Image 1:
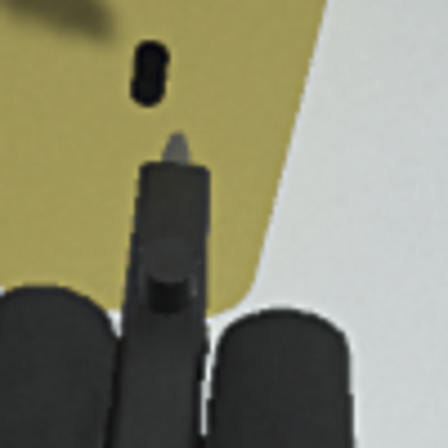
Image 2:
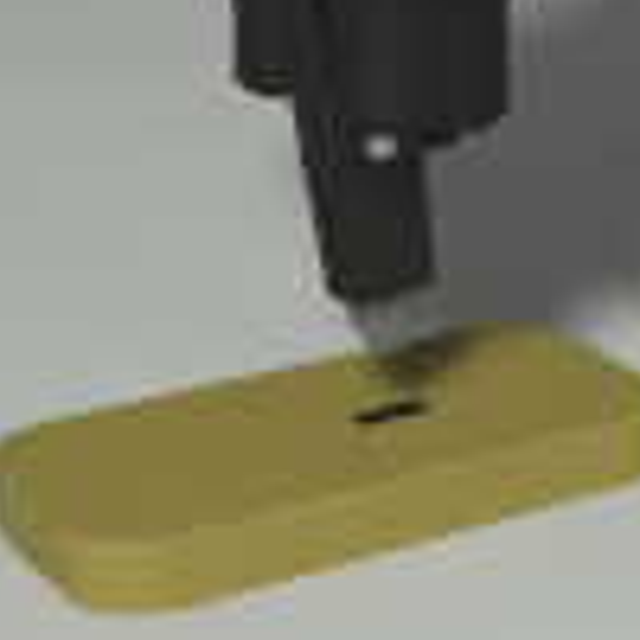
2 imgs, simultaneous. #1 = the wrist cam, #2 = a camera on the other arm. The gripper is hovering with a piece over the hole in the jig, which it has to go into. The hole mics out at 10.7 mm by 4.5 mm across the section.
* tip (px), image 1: [177, 145]
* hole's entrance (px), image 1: [149, 74]
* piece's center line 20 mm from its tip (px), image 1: [166, 280]
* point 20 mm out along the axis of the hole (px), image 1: [135, 187]
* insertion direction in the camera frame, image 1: [0.08, -0.79, 0.61]
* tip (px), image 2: [390, 347]
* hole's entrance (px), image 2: [390, 412]
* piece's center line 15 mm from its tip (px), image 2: [374, 233]
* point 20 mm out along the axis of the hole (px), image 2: [380, 263]
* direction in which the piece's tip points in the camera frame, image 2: [0.07, 0.87, 0.49]
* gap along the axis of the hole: 11 mm
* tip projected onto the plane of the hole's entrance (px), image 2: [396, 425]
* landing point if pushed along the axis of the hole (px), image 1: [182, 88]

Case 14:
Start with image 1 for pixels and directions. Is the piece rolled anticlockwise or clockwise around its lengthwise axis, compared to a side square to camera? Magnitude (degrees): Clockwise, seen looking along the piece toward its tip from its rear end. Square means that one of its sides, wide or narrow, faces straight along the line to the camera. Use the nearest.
0°

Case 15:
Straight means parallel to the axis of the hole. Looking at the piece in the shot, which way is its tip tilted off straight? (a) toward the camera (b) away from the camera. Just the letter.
a

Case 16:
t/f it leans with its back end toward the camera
false

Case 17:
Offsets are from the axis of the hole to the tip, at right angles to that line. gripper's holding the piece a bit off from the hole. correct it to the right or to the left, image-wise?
to the left
